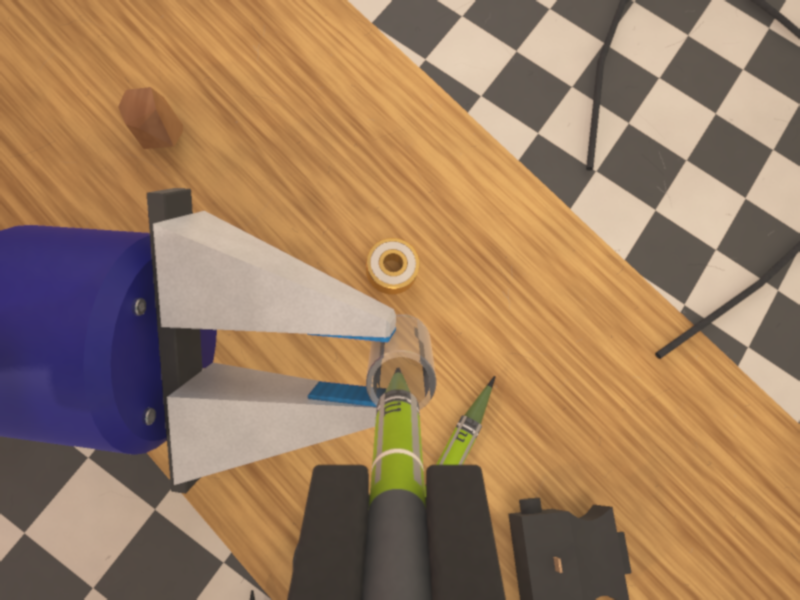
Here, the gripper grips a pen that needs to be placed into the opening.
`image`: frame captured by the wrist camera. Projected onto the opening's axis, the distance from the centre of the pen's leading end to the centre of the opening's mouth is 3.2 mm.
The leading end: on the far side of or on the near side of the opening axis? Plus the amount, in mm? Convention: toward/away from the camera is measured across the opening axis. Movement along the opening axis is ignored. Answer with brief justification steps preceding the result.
Leading end at (398, 368), opening at (401, 383)
Gap along the axis ≈ 3.2 mm
Pushed straight in, it lands at (398, 364)
Its miss has a component of 19.2 px to the near side
Scale that way ≈ 3.38 px/mm
Offset = 19.2 / 3.38 = 5.7 mm
Answer: Near side, 5.7 mm

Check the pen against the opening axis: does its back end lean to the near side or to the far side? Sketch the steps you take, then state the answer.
If it were straight, the pen would be seen about 22° from end-on
It's seen about 24° from end-on
Its back end leans 24 - 22 = 2° to the far side, so its leading end points to the near side
Answer: Far side

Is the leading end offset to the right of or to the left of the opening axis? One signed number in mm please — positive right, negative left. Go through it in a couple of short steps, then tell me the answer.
Leading end at (398, 368), opening at (401, 383)
Gap along the axis ≈ 3.2 mm
Pushed straight in, it lands at (398, 364)
Its miss has a component of 3.1 px left
Scale that way ≈ 3.65 px/mm
Offset = 3.1 / 3.65 = 0.8 mm
Answer: -0.8

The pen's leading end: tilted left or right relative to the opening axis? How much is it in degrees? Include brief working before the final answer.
Leading end at (398, 368)
50 mm back along its center line: (397, 477)
If it were straight, that would be at (397, 470)
The difference has a component of 0.1 px right
At about 5.29 px/mm, that's 0.1 / 5.29 = 0.0 mm
Its back end leans asin(0.0 / 50) = 0° that way
Answer: 0 deg

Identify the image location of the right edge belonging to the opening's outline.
(429, 383)

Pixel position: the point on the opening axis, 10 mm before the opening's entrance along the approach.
(401, 399)

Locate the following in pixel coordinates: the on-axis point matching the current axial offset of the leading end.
(401, 388)
